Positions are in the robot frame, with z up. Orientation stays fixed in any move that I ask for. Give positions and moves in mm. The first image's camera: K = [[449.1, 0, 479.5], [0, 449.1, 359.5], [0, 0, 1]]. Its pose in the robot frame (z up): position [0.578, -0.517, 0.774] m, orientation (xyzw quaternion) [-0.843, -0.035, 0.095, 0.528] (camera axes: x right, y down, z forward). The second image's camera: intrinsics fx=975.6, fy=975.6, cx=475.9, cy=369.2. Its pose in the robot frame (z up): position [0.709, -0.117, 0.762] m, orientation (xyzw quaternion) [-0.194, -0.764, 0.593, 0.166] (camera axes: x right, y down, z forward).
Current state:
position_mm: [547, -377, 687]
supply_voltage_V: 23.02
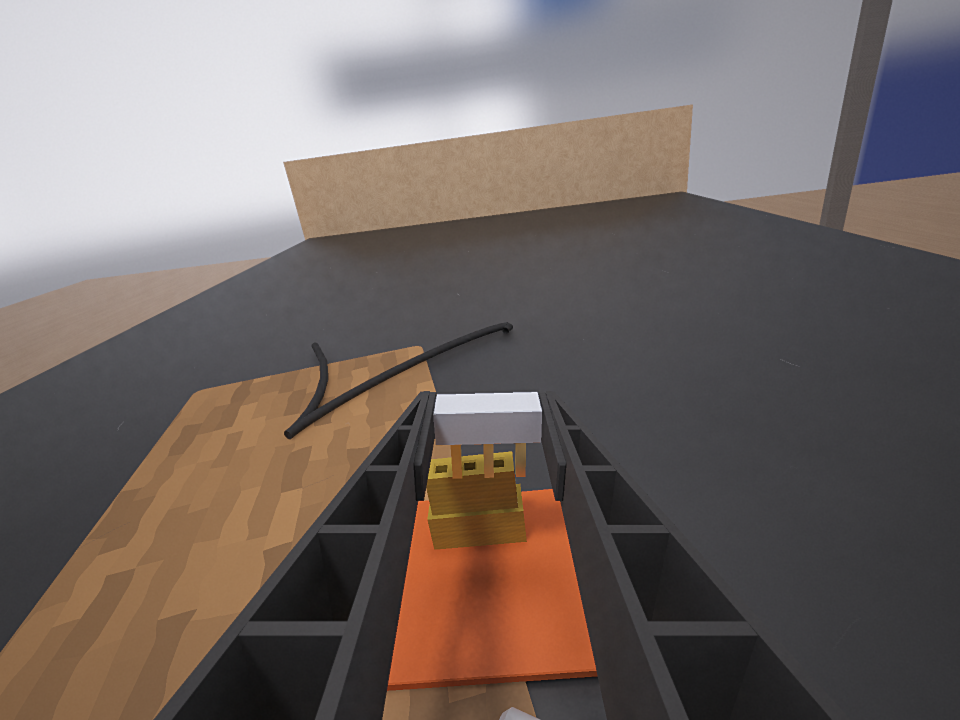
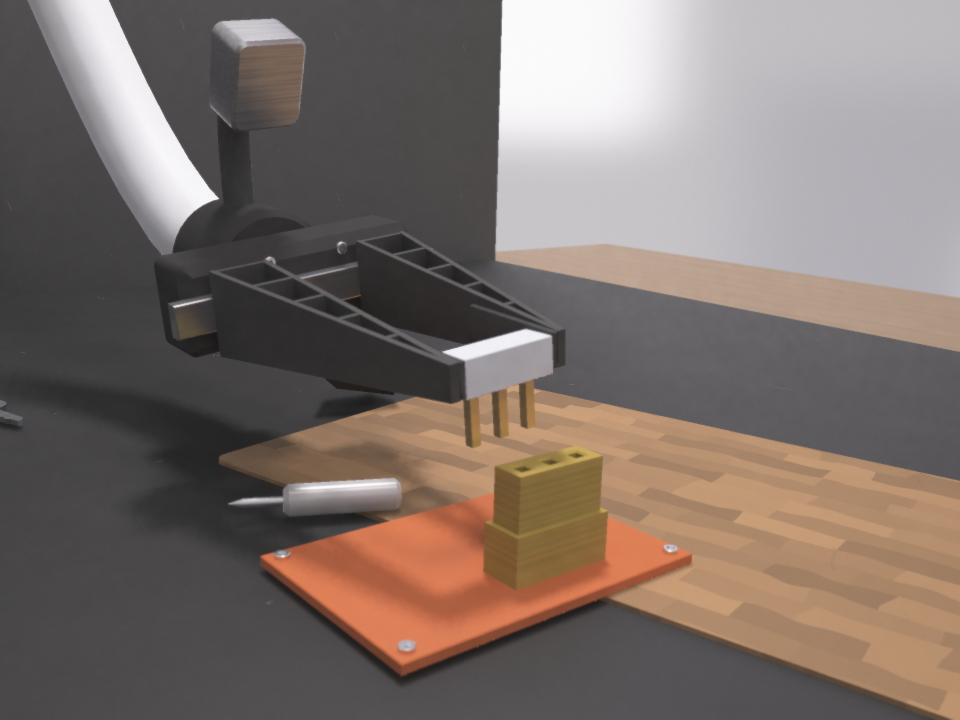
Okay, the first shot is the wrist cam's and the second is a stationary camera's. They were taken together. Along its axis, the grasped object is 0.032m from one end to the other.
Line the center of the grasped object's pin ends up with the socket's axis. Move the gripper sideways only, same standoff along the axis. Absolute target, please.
[536, -364, 687]
